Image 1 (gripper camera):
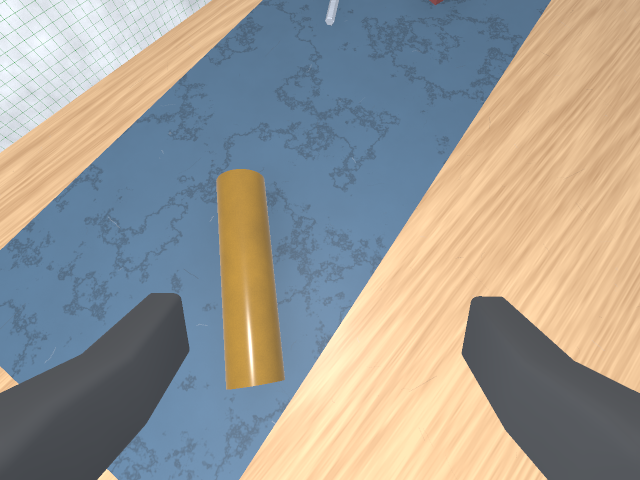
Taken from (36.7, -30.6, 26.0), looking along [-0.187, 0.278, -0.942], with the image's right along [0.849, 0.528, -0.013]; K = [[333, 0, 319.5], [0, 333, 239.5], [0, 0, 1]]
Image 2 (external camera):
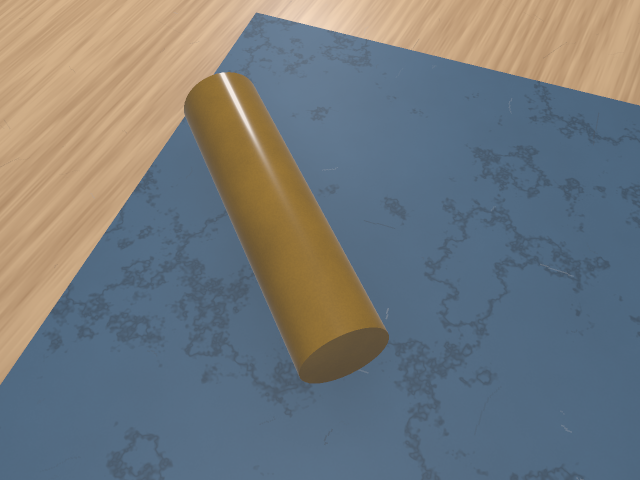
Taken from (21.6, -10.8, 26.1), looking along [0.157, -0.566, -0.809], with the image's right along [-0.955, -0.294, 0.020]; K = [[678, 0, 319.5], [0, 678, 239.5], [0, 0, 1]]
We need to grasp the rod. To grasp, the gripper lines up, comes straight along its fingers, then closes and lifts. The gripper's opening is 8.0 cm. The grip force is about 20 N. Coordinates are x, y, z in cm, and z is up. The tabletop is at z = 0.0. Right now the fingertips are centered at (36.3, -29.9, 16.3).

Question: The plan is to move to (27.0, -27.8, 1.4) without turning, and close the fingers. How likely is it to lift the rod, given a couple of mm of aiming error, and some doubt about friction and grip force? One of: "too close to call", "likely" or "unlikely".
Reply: likely

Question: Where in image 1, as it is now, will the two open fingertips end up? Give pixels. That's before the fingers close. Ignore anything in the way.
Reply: (186, 254) and (288, 255)

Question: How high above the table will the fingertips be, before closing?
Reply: 1.4 cm

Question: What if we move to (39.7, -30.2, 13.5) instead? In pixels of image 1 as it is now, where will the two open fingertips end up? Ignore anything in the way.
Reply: (288, 394) and (522, 398)

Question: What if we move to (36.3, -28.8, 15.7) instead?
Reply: (215, 296) and (472, 298)
